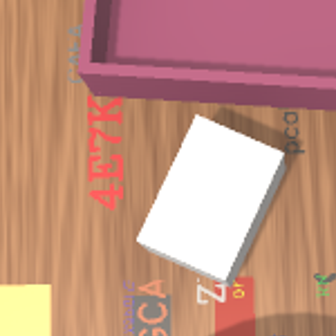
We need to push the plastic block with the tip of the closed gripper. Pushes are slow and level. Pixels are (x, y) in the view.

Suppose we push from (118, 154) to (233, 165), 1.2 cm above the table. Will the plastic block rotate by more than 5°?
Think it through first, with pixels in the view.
In the view, it goes mostly right.
The center of mass is at (214, 203).
The push's line passes above the center of mass.
Pushing right, above the center of mass, turns it clockwise.
Answer: Yes.
